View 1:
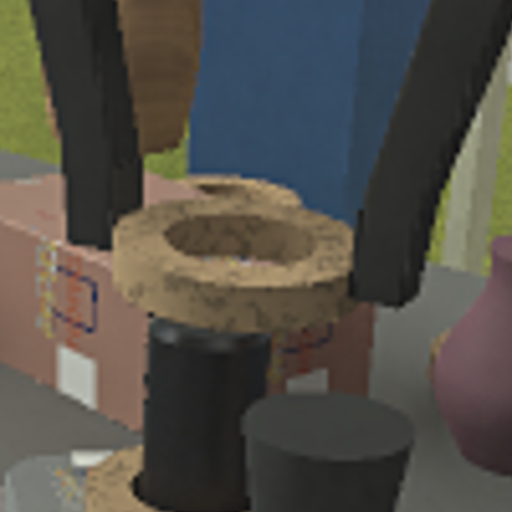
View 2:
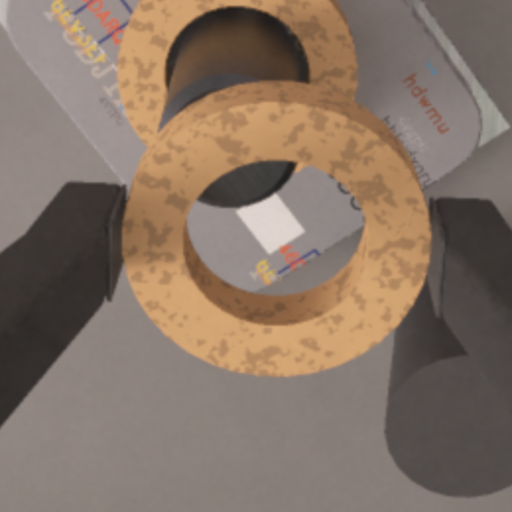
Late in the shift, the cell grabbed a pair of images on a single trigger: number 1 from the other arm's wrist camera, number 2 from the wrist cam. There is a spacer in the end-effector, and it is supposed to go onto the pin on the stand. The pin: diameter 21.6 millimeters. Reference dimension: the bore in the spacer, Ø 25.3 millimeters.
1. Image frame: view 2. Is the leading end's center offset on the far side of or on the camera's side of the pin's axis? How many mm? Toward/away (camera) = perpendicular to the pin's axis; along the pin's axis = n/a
6.3 mm to the far side

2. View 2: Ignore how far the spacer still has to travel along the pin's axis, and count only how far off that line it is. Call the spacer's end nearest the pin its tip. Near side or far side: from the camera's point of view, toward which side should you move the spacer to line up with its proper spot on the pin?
Near side

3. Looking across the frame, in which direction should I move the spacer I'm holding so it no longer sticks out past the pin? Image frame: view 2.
To the left.

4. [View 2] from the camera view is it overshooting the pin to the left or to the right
to the right

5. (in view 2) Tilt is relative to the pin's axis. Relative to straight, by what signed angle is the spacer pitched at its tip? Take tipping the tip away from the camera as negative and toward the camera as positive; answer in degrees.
+2°
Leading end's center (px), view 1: (238, 284)
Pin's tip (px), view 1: (211, 319)
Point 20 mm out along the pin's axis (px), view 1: (218, 207)
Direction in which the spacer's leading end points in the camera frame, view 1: [-0.09, 0.88, 0.47]
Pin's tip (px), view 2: (228, 146)
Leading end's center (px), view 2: (275, 217)
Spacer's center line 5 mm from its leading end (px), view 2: (275, 234)
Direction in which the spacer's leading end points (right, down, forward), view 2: [0.02, -0.31, 0.95]
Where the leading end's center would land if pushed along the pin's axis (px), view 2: (276, 188)
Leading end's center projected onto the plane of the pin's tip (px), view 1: (234, 339)
